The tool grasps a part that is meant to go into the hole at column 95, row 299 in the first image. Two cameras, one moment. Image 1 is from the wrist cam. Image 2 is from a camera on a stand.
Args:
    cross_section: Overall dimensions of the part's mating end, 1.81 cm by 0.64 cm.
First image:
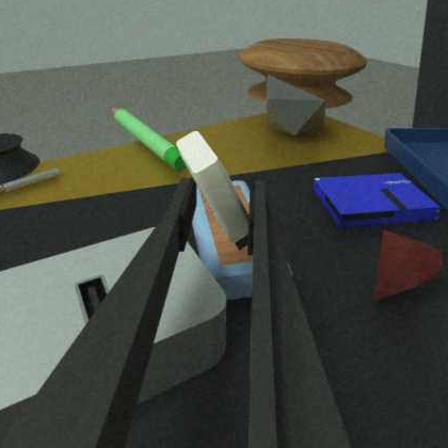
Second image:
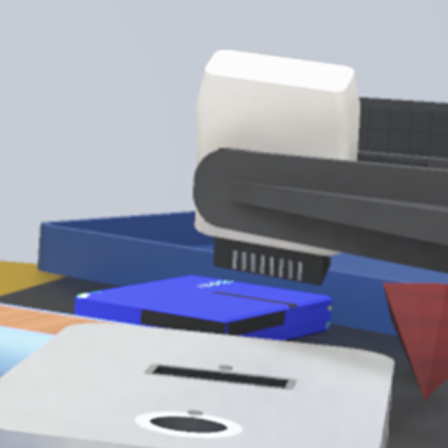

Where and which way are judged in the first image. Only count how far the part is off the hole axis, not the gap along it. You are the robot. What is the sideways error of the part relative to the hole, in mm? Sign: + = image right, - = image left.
+45.6 mm

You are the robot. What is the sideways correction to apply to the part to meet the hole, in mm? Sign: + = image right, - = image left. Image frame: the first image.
-45.6 mm

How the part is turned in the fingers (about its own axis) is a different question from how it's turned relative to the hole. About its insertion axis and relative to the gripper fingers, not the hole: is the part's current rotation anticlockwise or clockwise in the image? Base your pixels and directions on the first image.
anticlockwise

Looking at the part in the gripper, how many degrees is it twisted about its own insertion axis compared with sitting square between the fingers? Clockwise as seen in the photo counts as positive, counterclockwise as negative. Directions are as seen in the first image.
-28°

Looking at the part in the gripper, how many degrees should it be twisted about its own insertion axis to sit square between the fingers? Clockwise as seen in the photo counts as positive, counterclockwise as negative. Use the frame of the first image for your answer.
28°

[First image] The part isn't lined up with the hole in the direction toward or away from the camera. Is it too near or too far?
Too far

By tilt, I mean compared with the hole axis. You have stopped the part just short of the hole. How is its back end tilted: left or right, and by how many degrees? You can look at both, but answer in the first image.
Left, 24°

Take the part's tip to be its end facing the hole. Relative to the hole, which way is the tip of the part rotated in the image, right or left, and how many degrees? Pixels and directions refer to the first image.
Right, 24 degrees

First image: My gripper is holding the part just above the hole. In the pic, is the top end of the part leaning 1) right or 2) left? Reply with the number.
2

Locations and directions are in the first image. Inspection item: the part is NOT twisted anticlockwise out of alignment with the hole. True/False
True

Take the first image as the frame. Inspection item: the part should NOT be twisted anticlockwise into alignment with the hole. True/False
False

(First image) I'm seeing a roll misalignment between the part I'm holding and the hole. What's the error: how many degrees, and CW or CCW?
8° CW

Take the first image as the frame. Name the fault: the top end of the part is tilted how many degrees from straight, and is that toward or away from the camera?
10 degrees toward the camera

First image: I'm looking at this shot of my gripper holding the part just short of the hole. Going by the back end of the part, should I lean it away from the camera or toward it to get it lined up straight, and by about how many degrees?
Away from the camera, 10°

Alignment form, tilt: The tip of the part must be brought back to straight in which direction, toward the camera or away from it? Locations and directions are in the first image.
The tip must be brought back 10° toward the camera.
